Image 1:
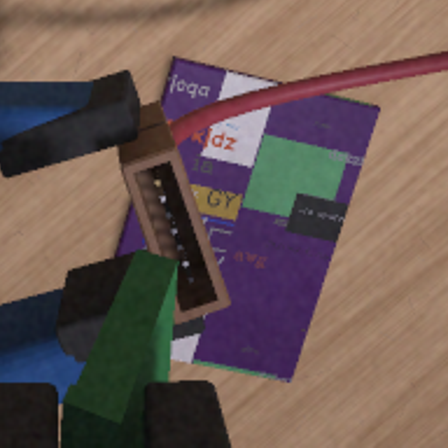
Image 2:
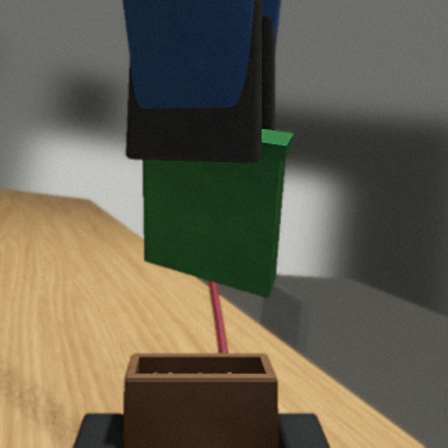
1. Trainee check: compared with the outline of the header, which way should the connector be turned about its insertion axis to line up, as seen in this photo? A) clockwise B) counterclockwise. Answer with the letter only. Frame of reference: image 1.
B
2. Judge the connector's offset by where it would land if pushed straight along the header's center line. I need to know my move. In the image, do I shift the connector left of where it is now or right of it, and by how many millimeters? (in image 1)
Right of it, 6 mm
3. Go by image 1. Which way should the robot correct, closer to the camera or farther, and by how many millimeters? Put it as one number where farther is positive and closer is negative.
-2 mm
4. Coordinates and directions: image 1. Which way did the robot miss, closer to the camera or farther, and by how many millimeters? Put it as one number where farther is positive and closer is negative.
+2 mm
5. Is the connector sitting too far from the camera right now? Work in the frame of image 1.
Yes
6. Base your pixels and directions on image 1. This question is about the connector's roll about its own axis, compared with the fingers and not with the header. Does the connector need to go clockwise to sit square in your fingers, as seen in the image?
No
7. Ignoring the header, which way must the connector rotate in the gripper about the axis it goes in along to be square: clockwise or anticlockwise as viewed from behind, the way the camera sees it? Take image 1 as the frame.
anticlockwise
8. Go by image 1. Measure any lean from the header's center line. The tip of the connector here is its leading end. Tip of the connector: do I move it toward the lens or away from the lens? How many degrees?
Away from the lens, 4°
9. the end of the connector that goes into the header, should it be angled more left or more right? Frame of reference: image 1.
left
